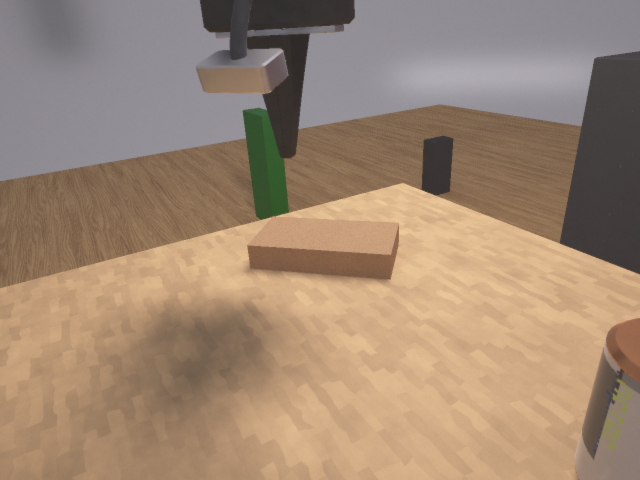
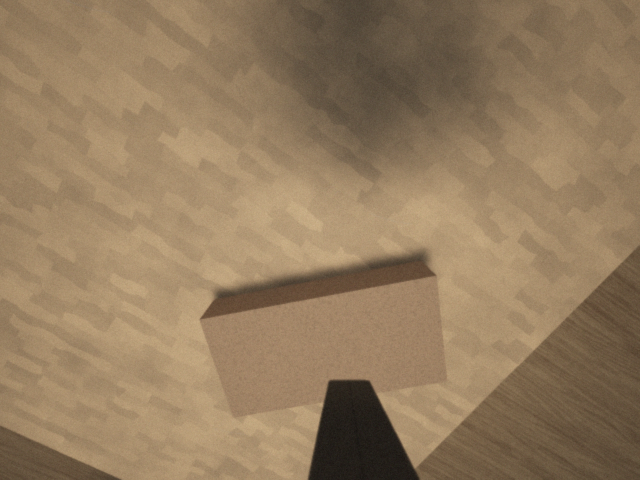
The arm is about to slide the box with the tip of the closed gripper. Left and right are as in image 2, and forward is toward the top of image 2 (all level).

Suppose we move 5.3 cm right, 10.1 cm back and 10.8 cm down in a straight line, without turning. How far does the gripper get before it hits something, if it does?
All the way
